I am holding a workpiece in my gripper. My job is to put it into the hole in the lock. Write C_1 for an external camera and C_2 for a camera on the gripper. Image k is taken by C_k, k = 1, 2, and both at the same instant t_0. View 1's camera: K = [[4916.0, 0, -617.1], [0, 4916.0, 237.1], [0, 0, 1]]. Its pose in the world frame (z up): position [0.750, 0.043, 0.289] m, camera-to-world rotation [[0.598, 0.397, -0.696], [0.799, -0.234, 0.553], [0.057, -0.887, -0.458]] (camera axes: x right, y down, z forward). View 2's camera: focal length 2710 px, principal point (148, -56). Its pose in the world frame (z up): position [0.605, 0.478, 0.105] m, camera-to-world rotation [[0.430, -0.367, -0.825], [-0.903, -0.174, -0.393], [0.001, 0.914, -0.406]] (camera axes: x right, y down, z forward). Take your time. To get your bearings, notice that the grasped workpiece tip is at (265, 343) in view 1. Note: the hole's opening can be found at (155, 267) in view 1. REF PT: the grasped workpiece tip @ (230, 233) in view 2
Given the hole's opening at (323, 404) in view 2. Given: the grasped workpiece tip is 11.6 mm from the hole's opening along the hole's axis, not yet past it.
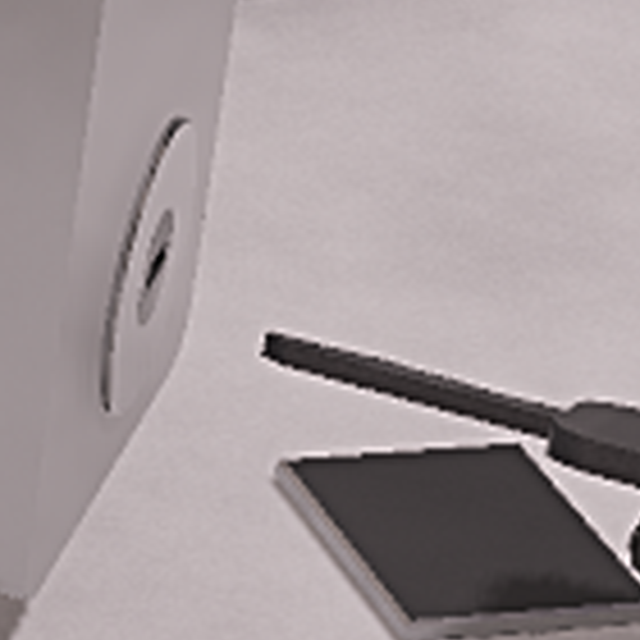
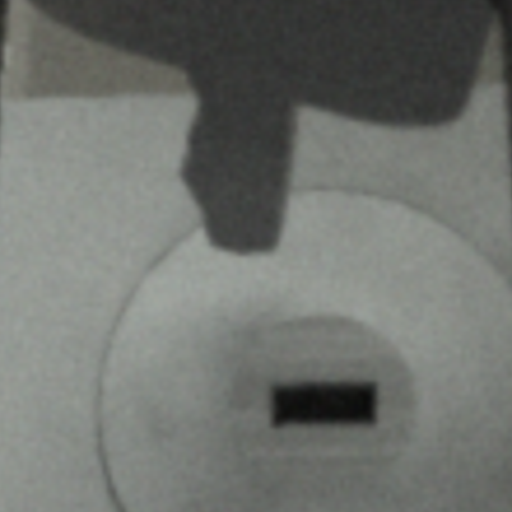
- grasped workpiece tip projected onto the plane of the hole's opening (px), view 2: (240, 284)
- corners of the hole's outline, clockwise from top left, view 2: (269, 383), (376, 381), (377, 425), (270, 427)
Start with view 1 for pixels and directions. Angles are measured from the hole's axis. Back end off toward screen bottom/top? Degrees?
Toward screen bottom, 2°
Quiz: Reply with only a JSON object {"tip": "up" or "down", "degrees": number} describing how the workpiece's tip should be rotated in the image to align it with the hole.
{"tip": "down", "degrees": 2}
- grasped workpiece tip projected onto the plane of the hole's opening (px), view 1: (158, 318)
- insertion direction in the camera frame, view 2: [0.08, 0.40, 0.91]
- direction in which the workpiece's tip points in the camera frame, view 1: [-0.89, -0.26, 0.38]
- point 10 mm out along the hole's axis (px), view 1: (249, 289)
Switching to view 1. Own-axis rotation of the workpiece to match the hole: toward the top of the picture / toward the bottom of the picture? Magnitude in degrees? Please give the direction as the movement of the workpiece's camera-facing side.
18° down
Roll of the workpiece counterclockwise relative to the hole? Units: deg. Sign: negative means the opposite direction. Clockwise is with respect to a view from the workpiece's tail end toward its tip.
-18
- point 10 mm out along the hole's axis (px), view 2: (319, 365)
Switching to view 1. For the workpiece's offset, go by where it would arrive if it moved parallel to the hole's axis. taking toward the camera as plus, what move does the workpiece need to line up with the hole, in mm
+9.0 mm
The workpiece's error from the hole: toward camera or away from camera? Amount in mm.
Away from camera, 9.0 mm.
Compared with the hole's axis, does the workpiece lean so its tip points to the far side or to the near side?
far side
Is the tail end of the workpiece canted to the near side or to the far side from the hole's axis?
near side
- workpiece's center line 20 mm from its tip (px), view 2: (237, 128)
